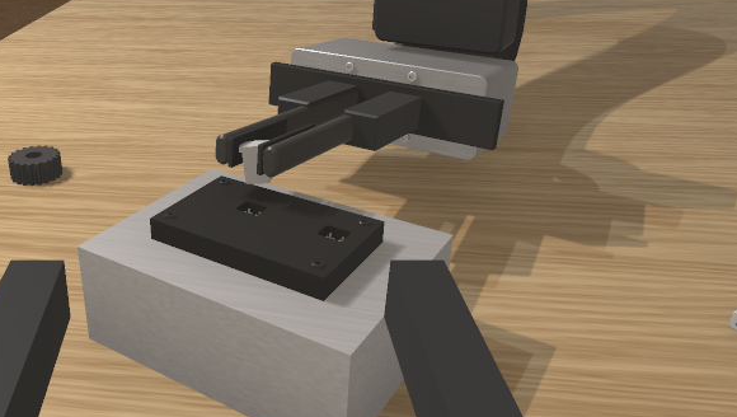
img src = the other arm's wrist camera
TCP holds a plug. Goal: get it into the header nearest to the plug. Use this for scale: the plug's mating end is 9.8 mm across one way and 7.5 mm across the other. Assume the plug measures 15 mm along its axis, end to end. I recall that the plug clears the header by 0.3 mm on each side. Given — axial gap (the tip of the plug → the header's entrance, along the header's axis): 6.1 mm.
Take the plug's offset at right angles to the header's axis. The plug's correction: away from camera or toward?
Toward the camera.
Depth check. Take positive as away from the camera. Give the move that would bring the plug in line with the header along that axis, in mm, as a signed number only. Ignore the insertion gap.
-12
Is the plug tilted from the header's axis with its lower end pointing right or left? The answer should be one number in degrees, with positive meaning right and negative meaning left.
7
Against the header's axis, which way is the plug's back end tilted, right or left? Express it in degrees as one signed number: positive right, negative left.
-7
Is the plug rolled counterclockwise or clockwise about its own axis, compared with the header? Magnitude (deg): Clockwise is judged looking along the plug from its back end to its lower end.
Counterclockwise, 23 degrees
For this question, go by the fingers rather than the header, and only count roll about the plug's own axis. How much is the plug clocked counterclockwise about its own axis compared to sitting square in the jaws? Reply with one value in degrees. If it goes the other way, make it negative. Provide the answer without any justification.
23
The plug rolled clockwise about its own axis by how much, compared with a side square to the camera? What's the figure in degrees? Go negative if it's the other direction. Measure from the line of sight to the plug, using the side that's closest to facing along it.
13
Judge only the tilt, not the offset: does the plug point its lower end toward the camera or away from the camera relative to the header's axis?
Toward
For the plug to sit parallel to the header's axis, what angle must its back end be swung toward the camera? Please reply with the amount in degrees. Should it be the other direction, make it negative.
7
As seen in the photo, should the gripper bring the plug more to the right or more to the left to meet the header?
It should bring it more to the left.
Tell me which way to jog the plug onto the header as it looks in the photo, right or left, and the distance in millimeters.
Left, 3 millimeters
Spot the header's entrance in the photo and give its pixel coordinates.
(251, 208)
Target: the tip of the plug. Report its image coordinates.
(259, 180)
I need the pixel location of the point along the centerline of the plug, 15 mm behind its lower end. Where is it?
(254, 144)
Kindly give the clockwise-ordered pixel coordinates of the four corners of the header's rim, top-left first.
(235, 208), (246, 201), (268, 207), (257, 215)
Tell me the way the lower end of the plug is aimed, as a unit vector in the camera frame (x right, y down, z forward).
[0.14, 0.94, 0.30]
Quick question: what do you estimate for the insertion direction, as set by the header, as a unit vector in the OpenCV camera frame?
[0.02, 0.90, 0.43]
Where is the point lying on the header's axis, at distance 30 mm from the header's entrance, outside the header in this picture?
(251, 135)
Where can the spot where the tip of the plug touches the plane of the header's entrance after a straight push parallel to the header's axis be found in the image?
(259, 194)
